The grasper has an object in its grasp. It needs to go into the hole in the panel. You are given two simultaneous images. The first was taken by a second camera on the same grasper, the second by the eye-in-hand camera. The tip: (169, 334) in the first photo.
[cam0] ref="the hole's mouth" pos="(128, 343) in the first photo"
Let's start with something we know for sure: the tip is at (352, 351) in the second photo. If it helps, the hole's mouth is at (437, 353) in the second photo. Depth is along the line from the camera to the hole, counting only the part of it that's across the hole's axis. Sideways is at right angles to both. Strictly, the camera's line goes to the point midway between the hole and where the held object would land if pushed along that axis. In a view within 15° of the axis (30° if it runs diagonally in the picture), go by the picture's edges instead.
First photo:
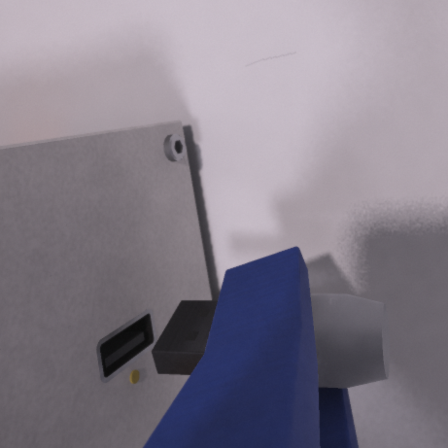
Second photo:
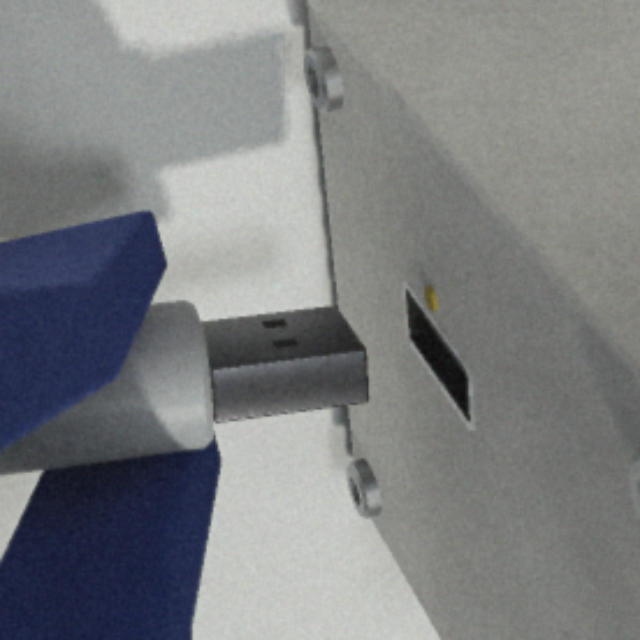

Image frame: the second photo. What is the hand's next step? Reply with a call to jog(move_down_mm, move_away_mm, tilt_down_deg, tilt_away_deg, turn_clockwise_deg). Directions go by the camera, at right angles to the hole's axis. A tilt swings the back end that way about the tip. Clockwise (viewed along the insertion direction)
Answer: jog(2.0, -2.5, 9, -4, 17)
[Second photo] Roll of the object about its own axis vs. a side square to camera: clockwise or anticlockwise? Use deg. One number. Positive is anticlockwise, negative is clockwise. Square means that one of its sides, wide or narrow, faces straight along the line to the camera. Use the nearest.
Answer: -18.6
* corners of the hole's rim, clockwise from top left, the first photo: (99, 345), (149, 312), (154, 341), (104, 379)
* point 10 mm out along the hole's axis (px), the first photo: (178, 343)
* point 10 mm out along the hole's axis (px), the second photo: (318, 389)
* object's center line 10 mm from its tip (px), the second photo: (227, 368)
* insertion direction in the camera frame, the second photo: [0.92, -0.23, 0.32]
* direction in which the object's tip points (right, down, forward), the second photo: [0.97, -0.09, 0.24]
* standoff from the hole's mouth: 5.9 mm
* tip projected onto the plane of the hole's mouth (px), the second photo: (421, 331)
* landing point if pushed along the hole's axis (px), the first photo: (140, 335)
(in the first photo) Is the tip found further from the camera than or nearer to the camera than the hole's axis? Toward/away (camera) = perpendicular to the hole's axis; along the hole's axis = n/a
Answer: further
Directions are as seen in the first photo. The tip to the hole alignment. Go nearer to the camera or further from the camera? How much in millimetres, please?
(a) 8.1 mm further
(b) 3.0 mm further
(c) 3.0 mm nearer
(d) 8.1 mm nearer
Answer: c
